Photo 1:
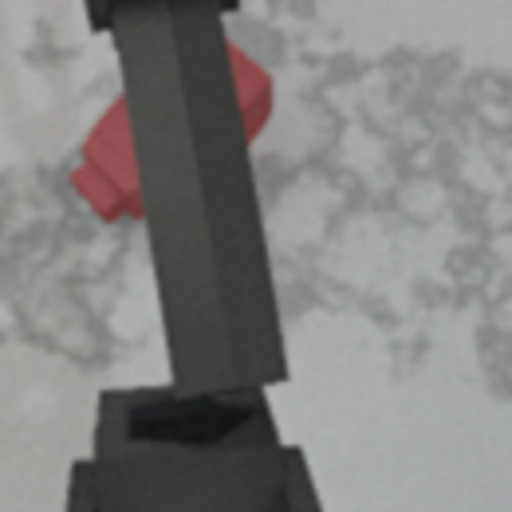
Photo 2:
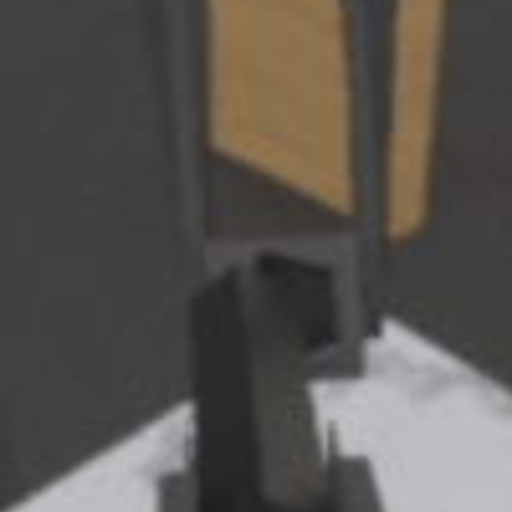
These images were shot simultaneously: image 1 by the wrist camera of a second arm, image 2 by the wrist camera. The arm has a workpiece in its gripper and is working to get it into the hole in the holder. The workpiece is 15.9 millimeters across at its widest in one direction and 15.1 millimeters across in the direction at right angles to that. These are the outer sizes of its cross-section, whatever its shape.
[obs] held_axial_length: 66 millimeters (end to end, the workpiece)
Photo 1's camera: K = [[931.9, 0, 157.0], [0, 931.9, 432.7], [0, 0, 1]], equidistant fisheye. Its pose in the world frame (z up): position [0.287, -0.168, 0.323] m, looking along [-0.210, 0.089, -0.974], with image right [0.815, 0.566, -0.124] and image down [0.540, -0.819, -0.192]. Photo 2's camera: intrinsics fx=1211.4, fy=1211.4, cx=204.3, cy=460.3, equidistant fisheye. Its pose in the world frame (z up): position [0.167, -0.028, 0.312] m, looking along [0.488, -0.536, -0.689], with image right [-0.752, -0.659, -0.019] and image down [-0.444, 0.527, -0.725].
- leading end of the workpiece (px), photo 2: [241, 309]
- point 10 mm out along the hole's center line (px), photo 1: [179, 348]
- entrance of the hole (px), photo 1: [183, 415]
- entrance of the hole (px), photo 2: [285, 311]
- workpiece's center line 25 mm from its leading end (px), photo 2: [250, 384]
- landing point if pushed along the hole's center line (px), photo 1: [232, 414]
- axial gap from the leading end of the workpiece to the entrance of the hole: 3.5 mm
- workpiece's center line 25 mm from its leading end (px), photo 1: [201, 215]
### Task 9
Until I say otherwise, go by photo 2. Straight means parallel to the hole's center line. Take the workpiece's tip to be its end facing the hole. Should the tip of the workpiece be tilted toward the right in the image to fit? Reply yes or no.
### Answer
yes
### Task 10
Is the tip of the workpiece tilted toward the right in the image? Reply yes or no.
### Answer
no
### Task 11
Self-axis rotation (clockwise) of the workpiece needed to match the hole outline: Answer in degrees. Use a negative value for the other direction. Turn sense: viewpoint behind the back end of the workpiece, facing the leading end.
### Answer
-17.8
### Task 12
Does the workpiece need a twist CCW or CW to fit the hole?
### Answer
It needs a 17.8° twist CCW.
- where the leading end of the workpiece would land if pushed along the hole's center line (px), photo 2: [242, 309]
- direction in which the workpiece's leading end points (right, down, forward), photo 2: [-0.02, -0.52, 0.85]
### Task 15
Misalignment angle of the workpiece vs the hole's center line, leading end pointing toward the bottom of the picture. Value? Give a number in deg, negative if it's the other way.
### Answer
-24.9
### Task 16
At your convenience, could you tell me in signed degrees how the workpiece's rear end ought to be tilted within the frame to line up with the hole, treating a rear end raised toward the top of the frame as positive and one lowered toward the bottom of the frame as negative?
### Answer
+24.9°
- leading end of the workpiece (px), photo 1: [231, 391]
